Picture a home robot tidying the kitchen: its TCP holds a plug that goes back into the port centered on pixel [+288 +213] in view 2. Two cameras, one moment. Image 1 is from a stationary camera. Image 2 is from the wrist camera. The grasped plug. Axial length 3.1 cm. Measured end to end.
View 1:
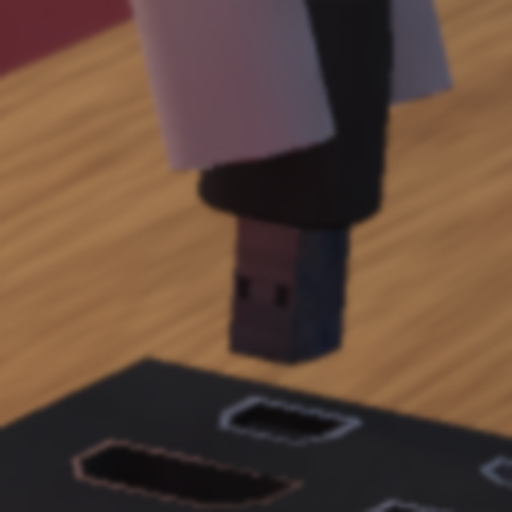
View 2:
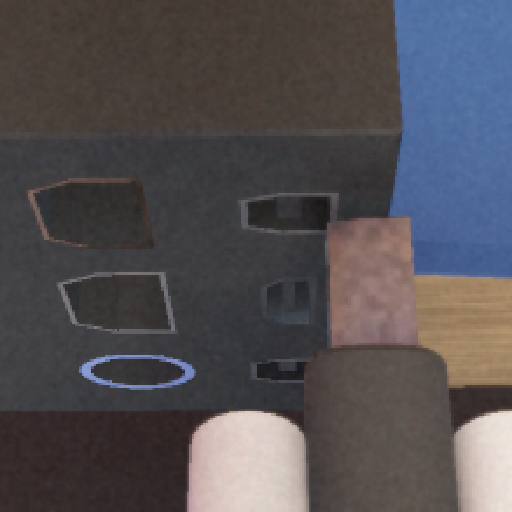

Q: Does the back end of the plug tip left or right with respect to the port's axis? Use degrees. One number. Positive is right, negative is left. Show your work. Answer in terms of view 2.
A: Leading end at (365, 232)
20 mm back along its center line: (378, 469)
If it were straight, that would be at (378, 469)
The difference has a component of 0.0 px right
At about 12.13 px/mm, that's 0.0 / 12.13 = 0.0 mm
Its back end leans asin(0.0 / 20) = 0° that way
Answer: 0
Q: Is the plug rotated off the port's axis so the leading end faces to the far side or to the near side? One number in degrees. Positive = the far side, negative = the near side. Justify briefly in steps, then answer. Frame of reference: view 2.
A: If it were straight, the plug would be seen about 69° from end-on
It's seen about 69° from end-on
Its back end leans 69 - 69 = 0°
Answer: 0
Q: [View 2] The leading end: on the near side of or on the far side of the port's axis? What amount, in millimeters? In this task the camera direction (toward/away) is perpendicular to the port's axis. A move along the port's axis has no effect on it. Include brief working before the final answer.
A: View 2: leading end at (365, 232), port at (288, 213)
View 1: leading end at (278, 351), port at (283, 423)
Let g be the gap along the axis, d the offset away from view 2's camera, and s the offset to the right in view 2
s ≈ 7.1 mm
In view 2 it looks 1.7 mm out along the axis: 0.93 g + 0.37 d - 0.01 s = 1.7
In view 1 it looks -0.8 mm across the axis (right is positive): 0.92 d + 0.39 s = -0.8
Solving: g = 3.4 mm, d = -3.9 mm
Answer: Near side, 3.9 mm
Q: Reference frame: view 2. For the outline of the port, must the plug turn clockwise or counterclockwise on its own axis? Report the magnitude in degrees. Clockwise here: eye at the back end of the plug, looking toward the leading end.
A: Counterclockwise, 1°
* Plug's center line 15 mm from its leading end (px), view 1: (291, 171)
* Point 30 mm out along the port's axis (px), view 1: (310, 57)
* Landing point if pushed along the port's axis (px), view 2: (363, 195)
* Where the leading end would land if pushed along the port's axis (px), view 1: (275, 393)
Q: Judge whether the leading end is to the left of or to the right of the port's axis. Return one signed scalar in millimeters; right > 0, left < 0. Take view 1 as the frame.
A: -0.8
